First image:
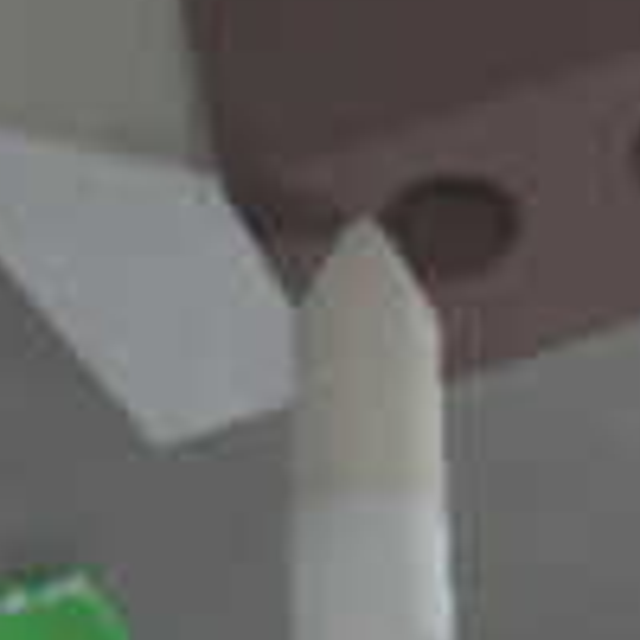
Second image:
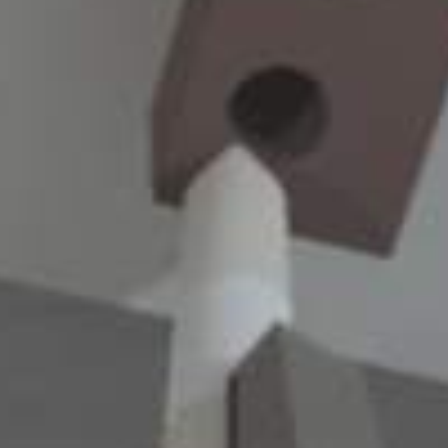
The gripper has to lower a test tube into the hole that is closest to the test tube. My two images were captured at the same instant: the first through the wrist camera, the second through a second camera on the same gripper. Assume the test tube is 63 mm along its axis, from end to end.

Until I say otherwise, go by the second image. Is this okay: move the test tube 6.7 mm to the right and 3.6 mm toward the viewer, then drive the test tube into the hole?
No. Tilt the test tube's back end 7° to the right and 6° toward the viewer, pivoting on its tip. Then make that move, and guide it straight in.
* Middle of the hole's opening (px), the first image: x=445, y=232
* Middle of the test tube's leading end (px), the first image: x=363, y=230
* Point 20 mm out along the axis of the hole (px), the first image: x=494, y=412
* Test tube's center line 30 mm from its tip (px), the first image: x=369, y=520
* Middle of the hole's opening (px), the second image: x=278, y=115
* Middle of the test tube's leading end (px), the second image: x=235, y=155
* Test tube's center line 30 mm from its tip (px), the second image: x=233, y=314
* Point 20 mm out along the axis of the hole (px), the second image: x=300, y=185
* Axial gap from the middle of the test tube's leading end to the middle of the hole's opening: 0.4 mm
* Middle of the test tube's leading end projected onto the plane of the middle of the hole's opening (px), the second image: x=235, y=154
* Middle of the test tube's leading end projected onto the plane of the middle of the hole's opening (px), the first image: x=362, y=227
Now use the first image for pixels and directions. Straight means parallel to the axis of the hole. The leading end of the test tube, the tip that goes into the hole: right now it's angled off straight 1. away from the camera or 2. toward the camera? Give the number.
1
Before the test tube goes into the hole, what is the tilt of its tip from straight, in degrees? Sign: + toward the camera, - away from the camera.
-2°
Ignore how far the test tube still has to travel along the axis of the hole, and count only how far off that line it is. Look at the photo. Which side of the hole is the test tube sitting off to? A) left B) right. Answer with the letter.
A
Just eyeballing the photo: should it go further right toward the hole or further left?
It should go further right.
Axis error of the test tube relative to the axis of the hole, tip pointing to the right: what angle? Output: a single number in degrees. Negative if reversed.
10
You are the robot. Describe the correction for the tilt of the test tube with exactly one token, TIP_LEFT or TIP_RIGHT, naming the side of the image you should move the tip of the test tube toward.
TIP_LEFT
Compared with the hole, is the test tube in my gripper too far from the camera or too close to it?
It's too close to the camera.
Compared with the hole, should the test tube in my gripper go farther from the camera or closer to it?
It should go farther from the camera.
